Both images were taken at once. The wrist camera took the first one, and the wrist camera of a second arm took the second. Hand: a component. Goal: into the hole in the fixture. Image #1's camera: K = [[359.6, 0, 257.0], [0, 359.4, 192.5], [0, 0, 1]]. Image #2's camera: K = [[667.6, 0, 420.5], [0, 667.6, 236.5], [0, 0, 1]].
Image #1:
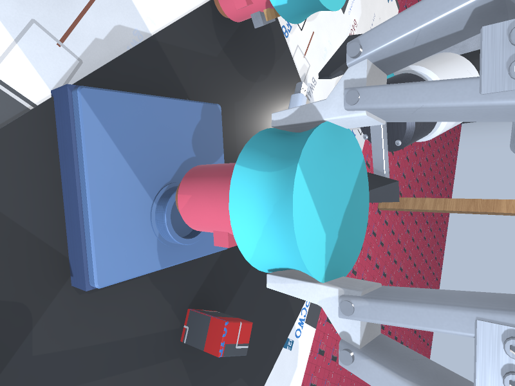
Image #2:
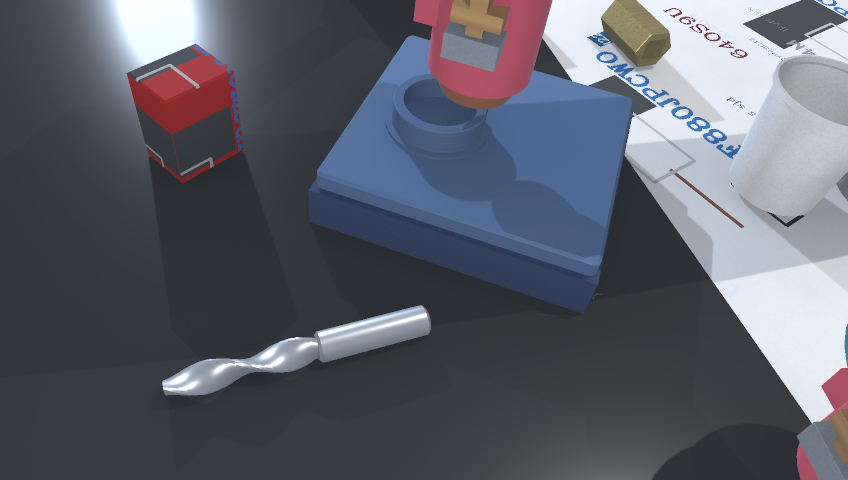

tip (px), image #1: [194, 197]
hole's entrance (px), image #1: [189, 215]
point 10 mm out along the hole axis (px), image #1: [203, 216]
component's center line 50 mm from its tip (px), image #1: [275, 200]
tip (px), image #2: [475, 86]
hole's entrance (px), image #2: [441, 101]
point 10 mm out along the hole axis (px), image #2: [445, 75]
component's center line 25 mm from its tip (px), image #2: [490, 14]
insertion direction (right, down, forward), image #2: [-0.11, 0.65, 0.75]
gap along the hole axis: 7.3 mm
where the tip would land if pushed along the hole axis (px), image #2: [471, 105]
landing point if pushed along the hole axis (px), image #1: [184, 197]

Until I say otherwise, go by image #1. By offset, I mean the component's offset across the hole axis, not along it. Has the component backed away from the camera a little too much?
No

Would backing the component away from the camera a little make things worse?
No

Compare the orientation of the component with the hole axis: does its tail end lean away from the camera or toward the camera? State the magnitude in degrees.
0°

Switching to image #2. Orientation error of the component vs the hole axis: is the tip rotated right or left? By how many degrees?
0°
